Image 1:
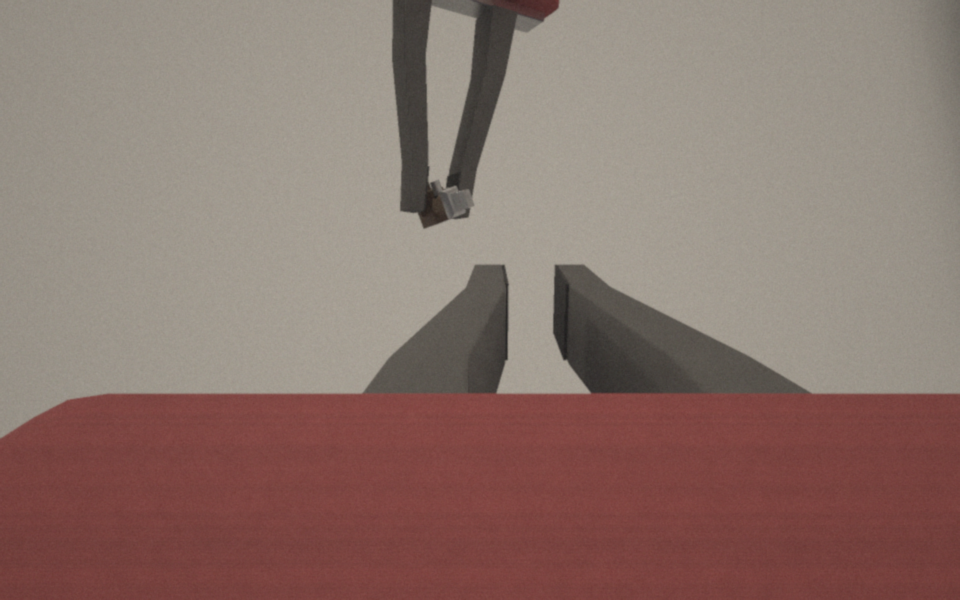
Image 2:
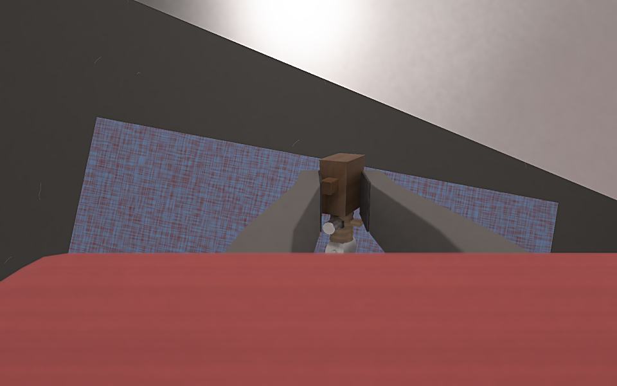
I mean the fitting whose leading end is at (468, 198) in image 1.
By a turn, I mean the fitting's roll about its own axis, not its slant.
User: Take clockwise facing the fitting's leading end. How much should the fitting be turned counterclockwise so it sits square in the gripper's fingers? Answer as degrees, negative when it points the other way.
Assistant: -28
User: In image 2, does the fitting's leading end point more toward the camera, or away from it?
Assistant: Away
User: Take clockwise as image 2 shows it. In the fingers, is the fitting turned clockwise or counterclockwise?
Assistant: Clockwise
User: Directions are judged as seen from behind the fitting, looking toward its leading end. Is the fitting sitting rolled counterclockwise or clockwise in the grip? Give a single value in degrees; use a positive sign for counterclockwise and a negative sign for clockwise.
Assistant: -28
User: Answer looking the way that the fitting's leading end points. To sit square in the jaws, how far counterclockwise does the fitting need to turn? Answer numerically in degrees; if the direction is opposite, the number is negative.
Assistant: 28
